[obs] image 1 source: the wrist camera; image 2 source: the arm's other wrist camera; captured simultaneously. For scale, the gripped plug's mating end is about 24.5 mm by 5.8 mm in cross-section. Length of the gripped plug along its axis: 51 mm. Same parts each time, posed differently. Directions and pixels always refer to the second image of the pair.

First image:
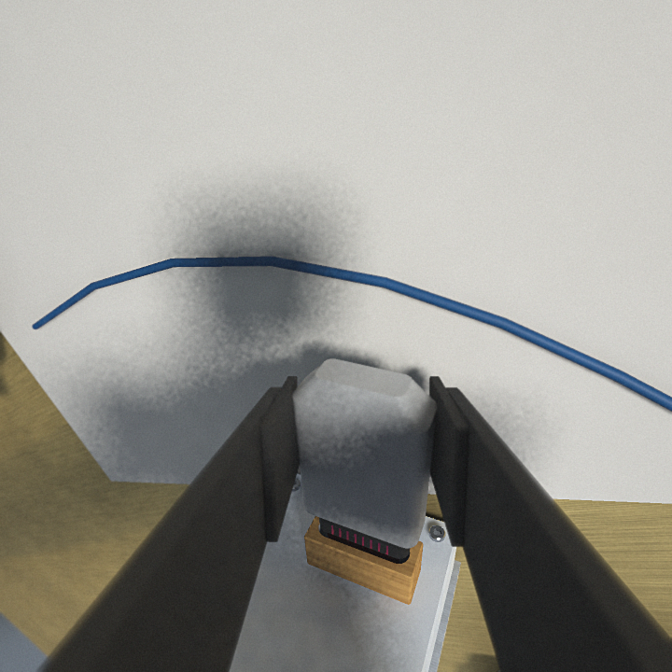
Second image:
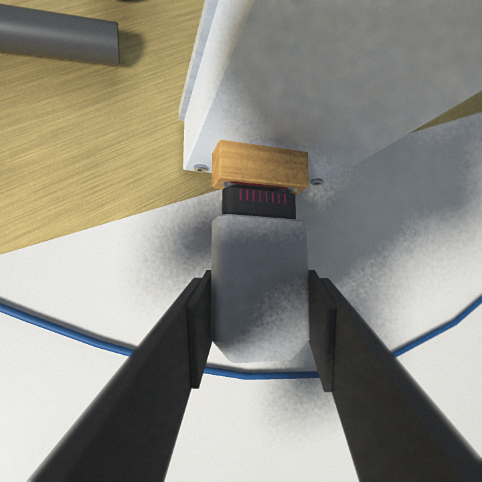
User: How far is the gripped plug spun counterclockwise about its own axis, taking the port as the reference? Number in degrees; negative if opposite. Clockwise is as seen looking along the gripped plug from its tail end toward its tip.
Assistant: 0
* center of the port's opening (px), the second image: [260, 187]
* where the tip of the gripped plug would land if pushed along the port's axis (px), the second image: [259, 187]
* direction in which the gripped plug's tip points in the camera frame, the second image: [0.01, -0.99, 0.15]

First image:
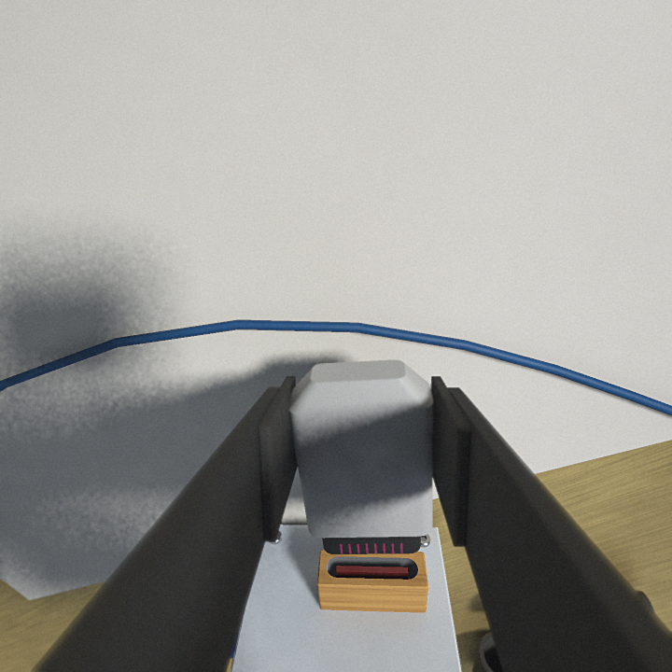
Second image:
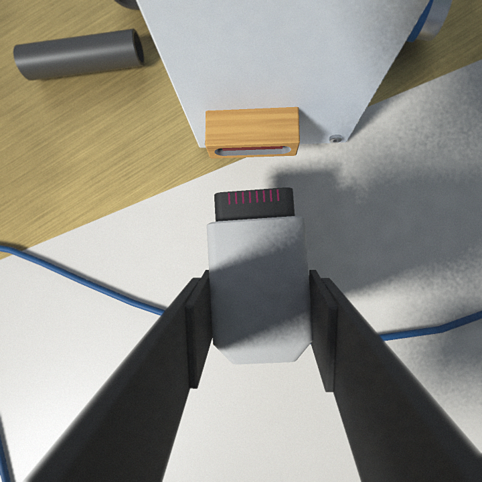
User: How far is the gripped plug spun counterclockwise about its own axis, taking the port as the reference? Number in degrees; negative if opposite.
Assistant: 0
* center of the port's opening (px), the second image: [252, 151]
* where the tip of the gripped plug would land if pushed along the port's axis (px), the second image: [252, 146]
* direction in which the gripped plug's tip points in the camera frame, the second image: [-0.06, -1.00, 0.07]

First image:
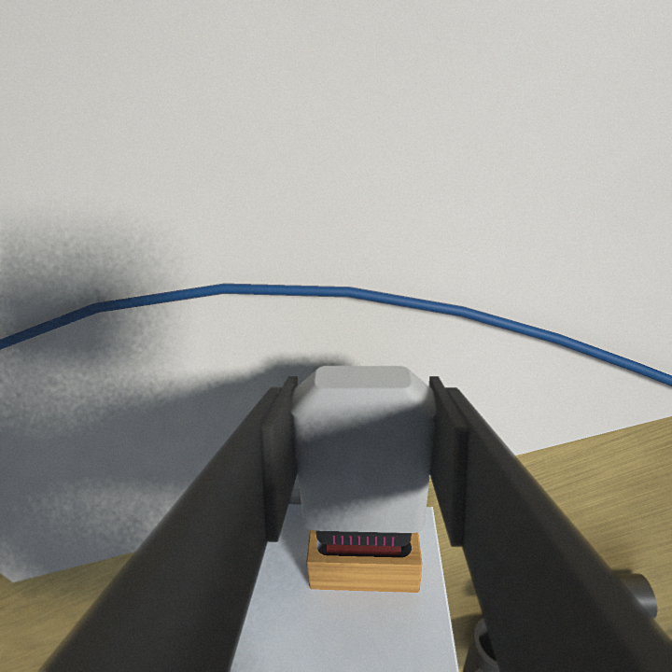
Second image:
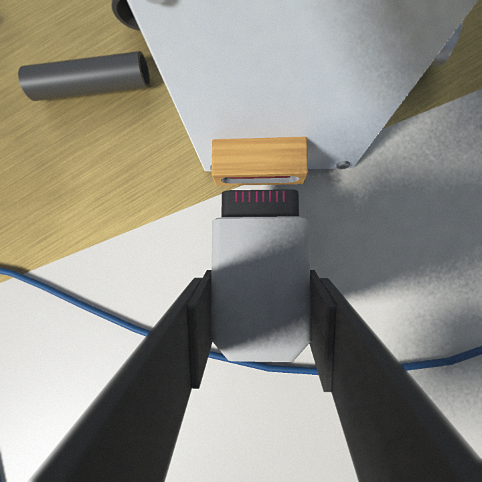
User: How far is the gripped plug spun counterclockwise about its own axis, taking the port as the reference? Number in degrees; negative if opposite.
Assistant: 0
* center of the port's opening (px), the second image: [259, 179]
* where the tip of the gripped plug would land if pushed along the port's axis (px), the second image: [259, 179]
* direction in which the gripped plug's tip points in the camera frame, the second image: [0.01, -0.99, 0.15]

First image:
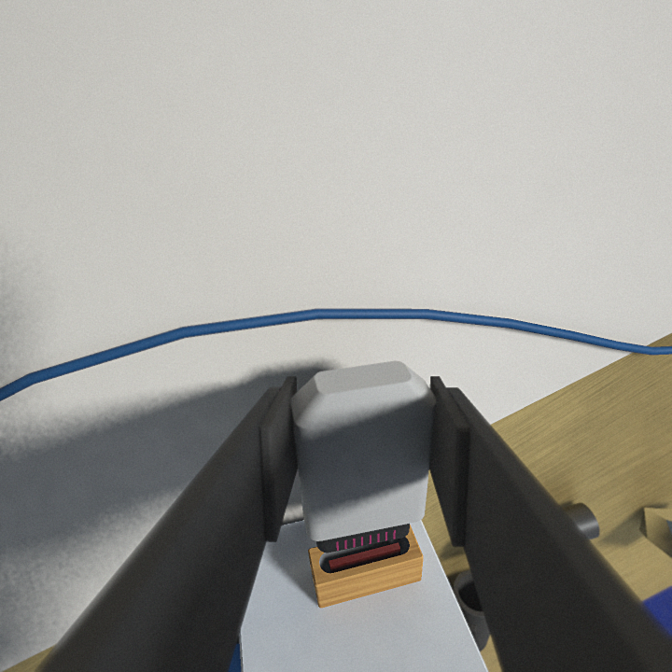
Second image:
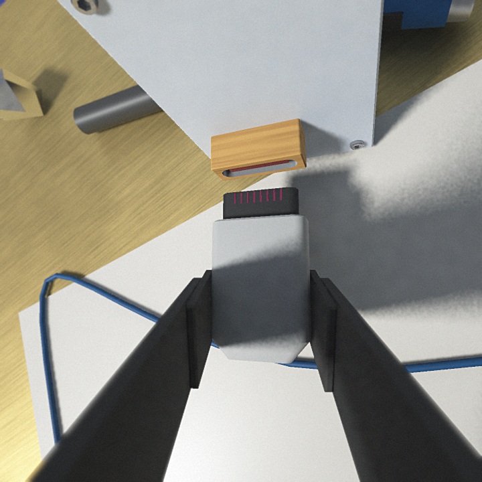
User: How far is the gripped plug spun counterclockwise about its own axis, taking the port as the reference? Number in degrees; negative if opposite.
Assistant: -2
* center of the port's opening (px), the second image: [258, 168]
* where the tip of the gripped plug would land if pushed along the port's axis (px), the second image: [259, 168]
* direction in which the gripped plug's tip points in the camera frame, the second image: [0.01, -0.99, 0.15]

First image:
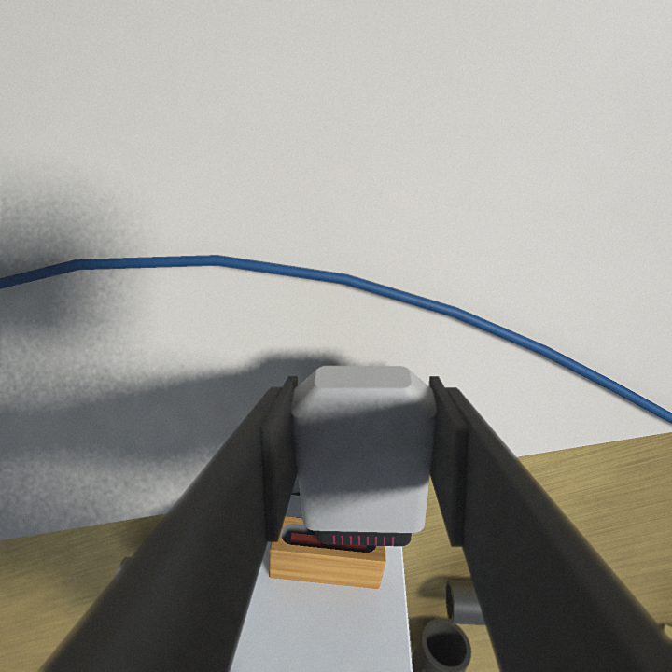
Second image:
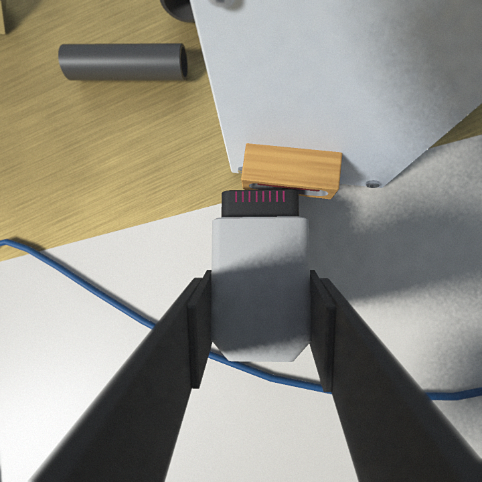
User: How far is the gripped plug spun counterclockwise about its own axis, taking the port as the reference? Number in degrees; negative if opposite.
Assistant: 0
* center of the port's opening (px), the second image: [288, 189]
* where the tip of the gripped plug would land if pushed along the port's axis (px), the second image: [260, 187]
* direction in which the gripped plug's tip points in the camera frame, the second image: [0.01, -0.99, 0.15]
